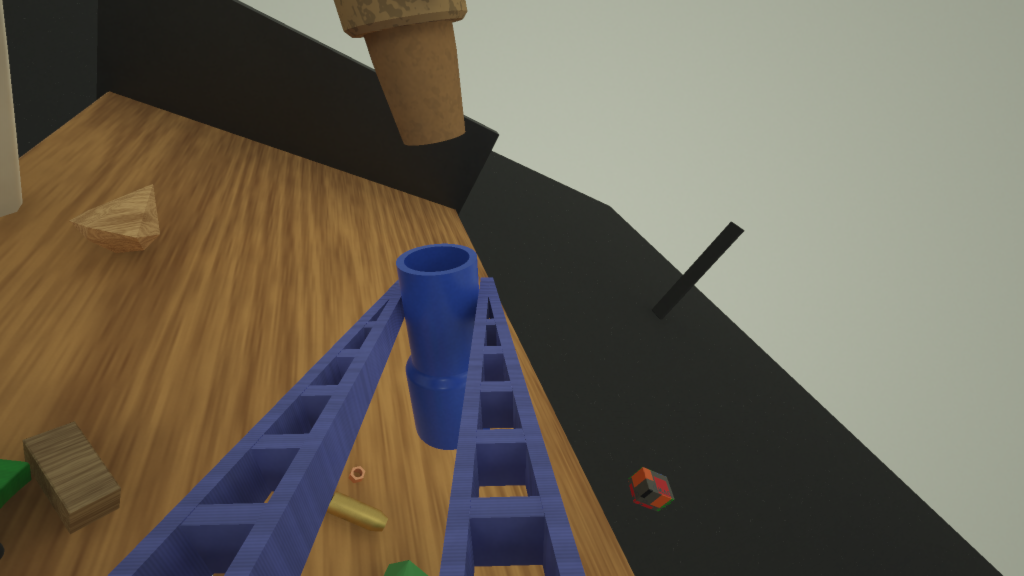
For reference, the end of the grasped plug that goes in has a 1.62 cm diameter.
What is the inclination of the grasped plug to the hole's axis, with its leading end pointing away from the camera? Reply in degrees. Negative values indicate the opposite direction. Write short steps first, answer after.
If it were straight, the grasped plug would be seen about 84° from end-on
It's seen about 80° from end-on
Its tail end leans 84 - 80 = 4° toward the camera, so its leading end points away from the camera
=> 4

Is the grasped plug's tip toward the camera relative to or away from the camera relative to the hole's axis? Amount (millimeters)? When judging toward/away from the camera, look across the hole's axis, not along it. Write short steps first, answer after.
Leading end at [434, 136], hole at [437, 258]
Gap along the axis ≈ 30.0 mm
Pushed straight in, it lands at [447, 266]
Its miss has a component of 8.8 px toward the camera
Scale that way ≈ 1.56 px/mm
Offset = 8.8 / 1.56 = 5.6 mm
=> Toward, 5.6 mm

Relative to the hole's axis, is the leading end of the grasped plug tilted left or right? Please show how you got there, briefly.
Leading end at [434, 136]
20 mm back along its center line: [407, 24]
If it were straight, that would be at [423, 23]
The difference has a component of 16.2 px left
At about 5.49 px/mm, that's 16.2 / 5.49 = 3.0 mm
Its tail end leans asin(3.0 / 20) = 9° that way, so its leading end points right
=> Right
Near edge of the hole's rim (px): [438, 271]
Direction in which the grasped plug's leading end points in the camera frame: [0.15, 0.83, 0.54]
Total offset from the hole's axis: 6.1 mm
